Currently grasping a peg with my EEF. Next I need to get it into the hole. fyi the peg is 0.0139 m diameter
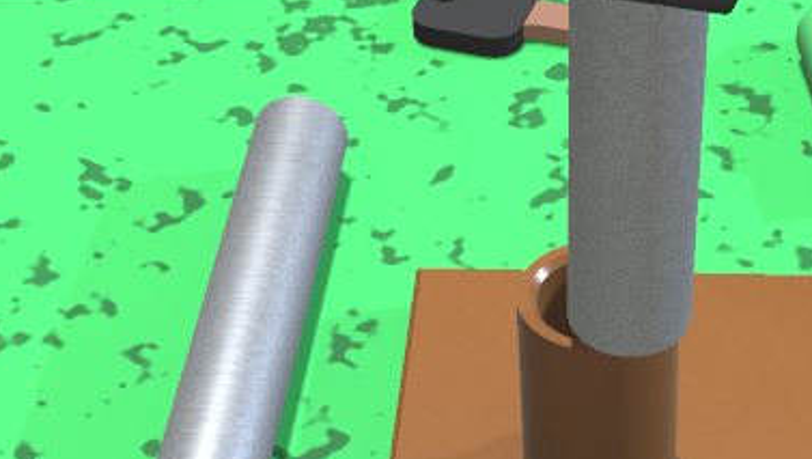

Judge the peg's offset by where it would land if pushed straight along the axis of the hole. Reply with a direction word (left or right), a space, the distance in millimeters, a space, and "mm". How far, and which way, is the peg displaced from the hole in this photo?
right 3.5 mm
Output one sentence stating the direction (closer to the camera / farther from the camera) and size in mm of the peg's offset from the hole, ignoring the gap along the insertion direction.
The peg is 6.9 mm closer to the camera.
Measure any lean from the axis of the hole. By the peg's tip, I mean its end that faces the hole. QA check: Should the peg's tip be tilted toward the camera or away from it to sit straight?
The tip should be tilted 2° toward the camera.
